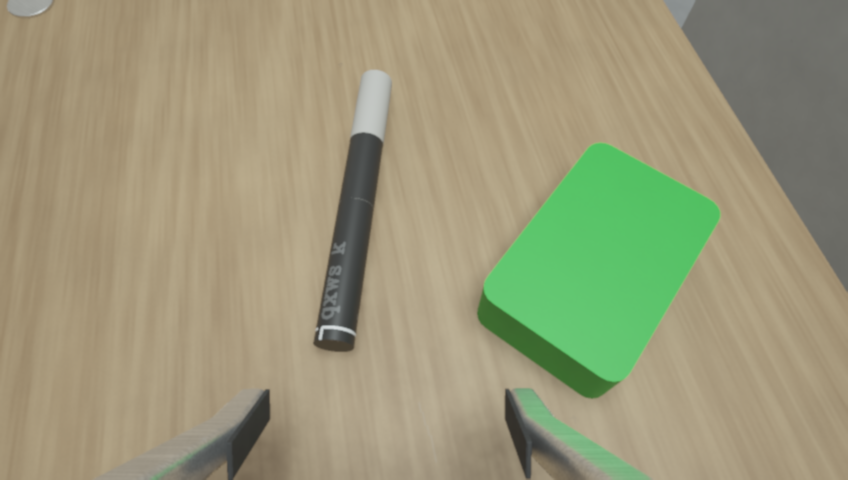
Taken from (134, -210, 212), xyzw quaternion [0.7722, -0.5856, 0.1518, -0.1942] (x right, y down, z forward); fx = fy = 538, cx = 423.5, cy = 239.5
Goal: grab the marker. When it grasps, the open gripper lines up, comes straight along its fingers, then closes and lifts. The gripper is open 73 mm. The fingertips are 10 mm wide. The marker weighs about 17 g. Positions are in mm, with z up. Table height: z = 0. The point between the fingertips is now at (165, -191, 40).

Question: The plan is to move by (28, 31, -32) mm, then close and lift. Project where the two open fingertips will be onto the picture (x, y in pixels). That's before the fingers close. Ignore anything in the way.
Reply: (244, 330) and (429, 330)

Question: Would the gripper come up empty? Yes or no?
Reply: No

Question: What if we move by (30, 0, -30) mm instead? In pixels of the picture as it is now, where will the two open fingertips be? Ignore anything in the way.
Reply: (320, 344) and (508, 344)

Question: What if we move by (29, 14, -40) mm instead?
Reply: (290, 344) and (470, 344)

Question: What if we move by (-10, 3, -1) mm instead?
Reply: (247, 433) and (486, 432)
